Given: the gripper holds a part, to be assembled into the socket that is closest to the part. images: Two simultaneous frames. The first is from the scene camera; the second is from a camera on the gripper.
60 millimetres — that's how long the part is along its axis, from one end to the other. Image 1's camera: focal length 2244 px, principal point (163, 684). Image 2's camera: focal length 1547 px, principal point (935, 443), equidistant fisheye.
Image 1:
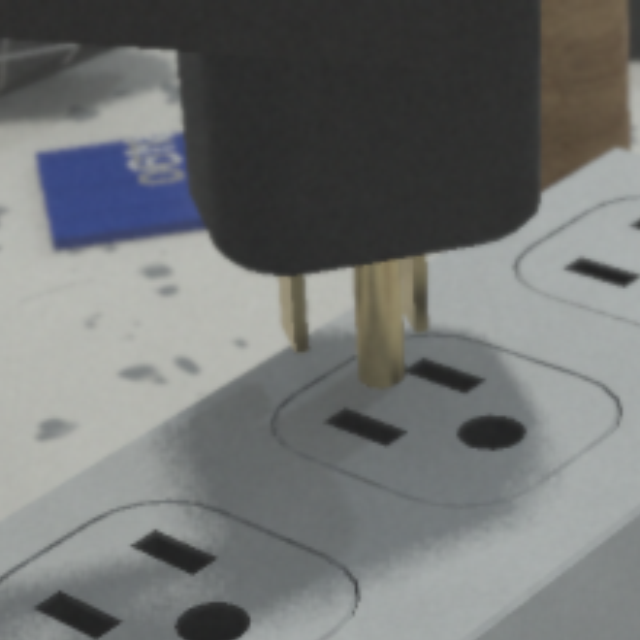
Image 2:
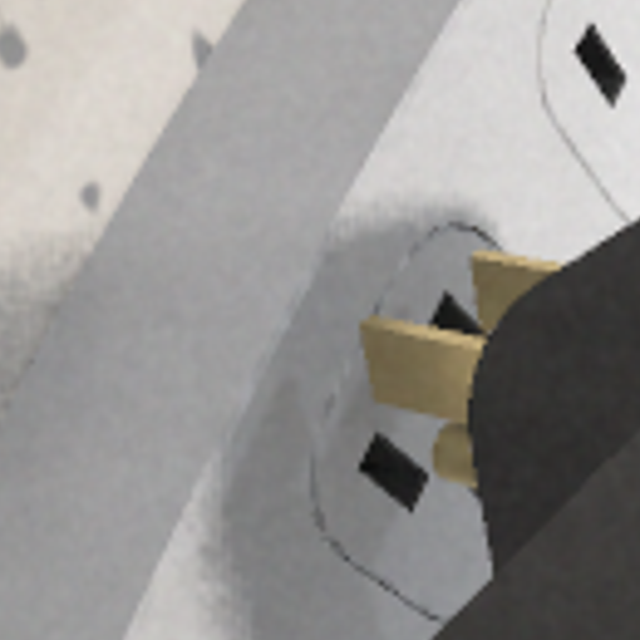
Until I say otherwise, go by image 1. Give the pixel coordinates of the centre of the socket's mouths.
(444, 415)
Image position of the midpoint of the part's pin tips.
(367, 353)
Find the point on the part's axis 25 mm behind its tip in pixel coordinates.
(356, 122)
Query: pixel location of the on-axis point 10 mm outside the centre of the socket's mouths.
(442, 327)
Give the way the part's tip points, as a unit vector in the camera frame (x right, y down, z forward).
[0.09, 0.80, 0.59]
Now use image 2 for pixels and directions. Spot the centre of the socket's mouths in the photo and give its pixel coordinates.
(458, 431)
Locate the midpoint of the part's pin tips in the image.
(435, 382)
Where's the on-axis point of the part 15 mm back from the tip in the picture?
(592, 419)
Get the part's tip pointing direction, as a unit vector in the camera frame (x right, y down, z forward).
[-0.91, -0.20, 0.35]
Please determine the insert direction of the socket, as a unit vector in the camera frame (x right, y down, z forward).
[-0.91, -0.20, 0.35]
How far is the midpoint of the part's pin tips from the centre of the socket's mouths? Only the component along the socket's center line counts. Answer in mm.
4 mm
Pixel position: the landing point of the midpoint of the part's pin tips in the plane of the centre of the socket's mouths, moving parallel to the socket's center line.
(397, 373)
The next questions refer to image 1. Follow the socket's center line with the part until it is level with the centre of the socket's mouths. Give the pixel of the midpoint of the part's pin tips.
(368, 387)
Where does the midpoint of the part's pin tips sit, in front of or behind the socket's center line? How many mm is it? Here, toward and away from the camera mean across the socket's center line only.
Behind, 6 mm
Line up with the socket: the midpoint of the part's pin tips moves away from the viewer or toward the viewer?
Toward
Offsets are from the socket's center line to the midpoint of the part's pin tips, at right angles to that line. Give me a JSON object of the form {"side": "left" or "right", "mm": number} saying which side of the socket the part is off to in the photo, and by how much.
{"side": "left", "mm": 8}
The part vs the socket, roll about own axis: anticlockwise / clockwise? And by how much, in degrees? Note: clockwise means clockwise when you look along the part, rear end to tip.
Clockwise, 36 degrees
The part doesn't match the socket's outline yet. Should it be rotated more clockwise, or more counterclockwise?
It should be rotated more counterclockwise.
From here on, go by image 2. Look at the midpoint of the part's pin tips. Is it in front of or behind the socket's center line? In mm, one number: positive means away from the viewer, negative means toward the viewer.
-9
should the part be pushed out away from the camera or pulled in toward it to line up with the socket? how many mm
pushed out away from the camera, 9 mm
